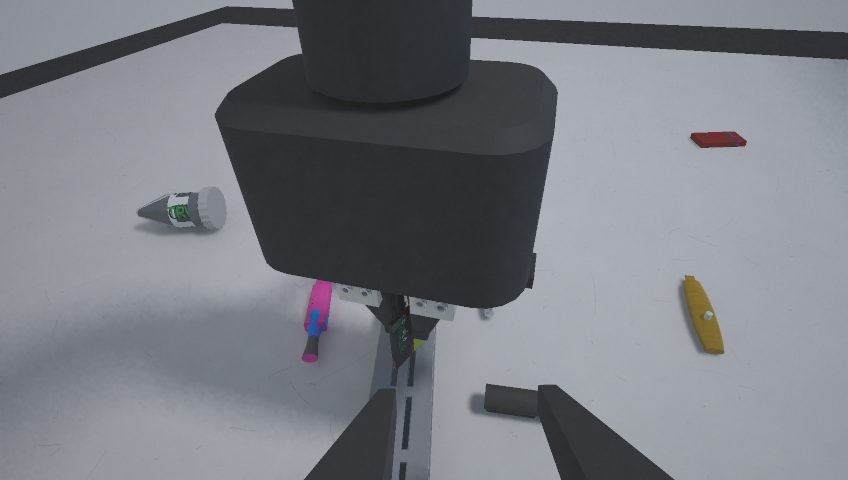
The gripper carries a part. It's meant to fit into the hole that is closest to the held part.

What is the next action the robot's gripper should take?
Twist the part 34.1° counterclockwise, as seen from its tail end. Then guide it straight in.
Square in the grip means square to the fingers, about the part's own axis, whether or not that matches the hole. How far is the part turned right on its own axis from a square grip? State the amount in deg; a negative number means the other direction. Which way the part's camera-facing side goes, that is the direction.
-21.9
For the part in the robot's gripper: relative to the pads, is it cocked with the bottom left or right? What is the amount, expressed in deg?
0.0°
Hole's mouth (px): [411, 364]
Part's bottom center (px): [411, 352]
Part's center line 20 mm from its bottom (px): [409, 325]
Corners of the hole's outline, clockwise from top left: [411, 343], [416, 343], [412, 386], [407, 385]
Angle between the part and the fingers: 0.0°
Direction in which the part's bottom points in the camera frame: [0.03, 0.77, 0.63]
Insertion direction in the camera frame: [0.04, 0.77, 0.63]
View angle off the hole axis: 34.9°
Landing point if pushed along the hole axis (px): [412, 364]
